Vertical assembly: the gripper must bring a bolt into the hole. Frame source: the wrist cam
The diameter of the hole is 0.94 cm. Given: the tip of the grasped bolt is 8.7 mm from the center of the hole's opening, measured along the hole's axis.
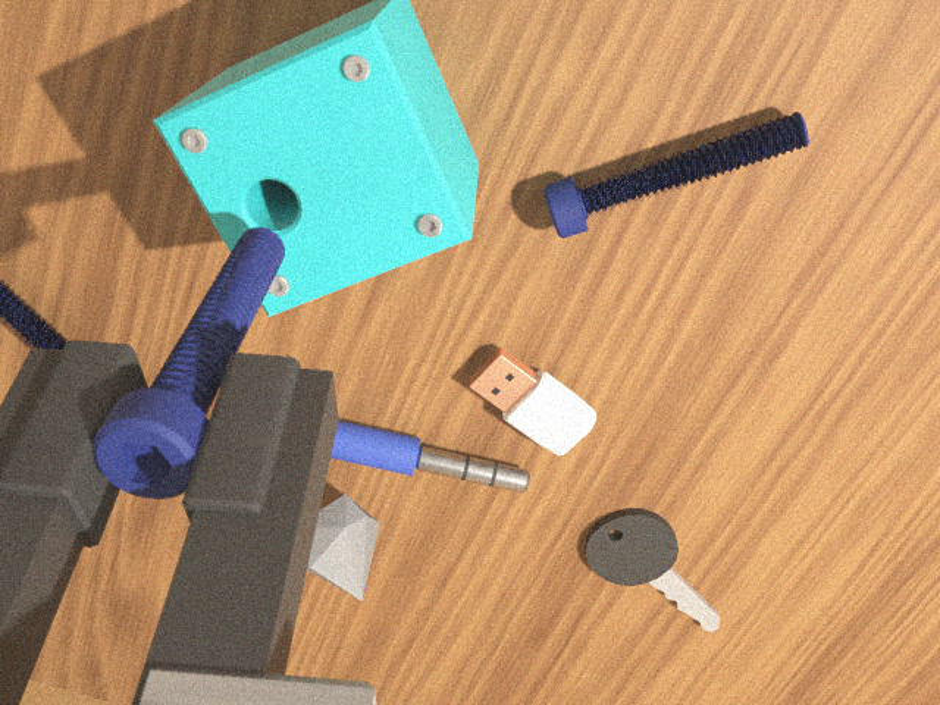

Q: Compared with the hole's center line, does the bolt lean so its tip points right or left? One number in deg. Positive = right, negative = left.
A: 1
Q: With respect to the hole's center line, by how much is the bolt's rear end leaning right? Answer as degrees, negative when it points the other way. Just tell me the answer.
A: -1
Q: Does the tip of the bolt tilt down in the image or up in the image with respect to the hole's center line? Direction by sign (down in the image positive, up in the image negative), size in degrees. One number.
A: -6
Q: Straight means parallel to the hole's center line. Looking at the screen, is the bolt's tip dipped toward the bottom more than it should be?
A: No
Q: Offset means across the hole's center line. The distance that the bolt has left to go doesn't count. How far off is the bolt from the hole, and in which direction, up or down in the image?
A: 4.0 mm down
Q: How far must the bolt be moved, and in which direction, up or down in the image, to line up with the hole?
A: 4.0 mm up
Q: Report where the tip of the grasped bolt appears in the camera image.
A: [262, 247]
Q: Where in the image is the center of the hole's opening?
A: [271, 206]
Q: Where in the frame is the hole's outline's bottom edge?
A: [273, 232]
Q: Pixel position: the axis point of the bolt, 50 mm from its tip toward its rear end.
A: [157, 438]
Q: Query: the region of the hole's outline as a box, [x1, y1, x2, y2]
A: [244, 180, 297, 232]
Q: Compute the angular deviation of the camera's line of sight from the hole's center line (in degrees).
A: 24 degrees
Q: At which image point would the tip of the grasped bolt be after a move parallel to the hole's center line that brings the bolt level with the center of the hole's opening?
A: [274, 228]
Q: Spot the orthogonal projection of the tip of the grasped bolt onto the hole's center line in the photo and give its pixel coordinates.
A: [258, 224]
